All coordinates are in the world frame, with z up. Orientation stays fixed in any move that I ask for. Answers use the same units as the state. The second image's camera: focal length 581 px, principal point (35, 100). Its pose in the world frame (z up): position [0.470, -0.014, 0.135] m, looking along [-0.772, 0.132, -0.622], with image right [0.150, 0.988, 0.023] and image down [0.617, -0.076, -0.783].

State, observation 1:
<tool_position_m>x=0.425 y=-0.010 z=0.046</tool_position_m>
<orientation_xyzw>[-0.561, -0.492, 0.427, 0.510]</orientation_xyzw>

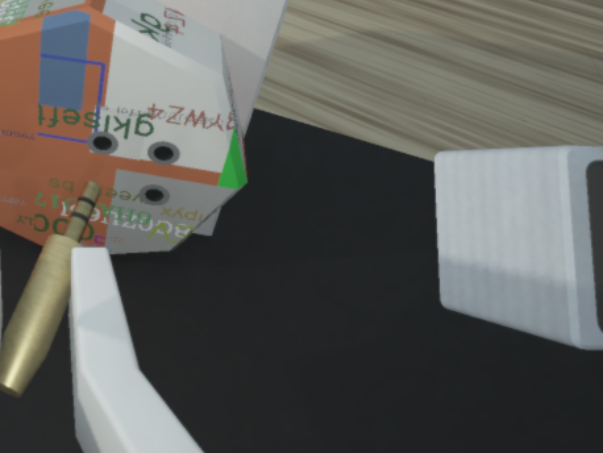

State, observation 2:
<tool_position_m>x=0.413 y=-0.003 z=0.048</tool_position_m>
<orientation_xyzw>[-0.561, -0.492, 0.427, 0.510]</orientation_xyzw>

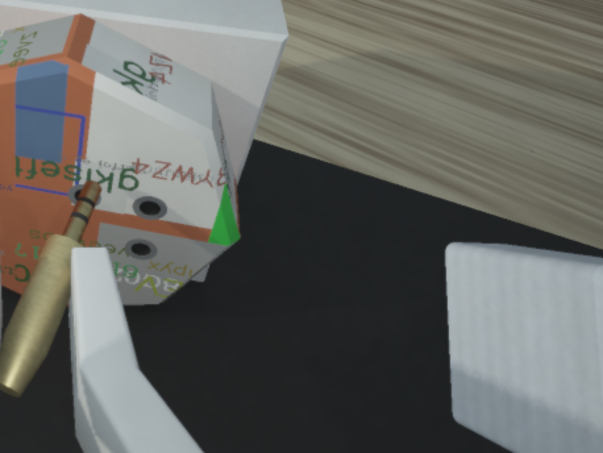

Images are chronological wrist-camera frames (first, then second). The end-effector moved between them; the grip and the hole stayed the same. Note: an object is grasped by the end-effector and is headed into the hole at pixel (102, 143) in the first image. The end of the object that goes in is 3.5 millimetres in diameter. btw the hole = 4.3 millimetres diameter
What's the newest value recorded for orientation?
[-0.561, -0.492, 0.427, 0.510]

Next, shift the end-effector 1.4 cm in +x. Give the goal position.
x=0.427 y=-0.003 z=0.048
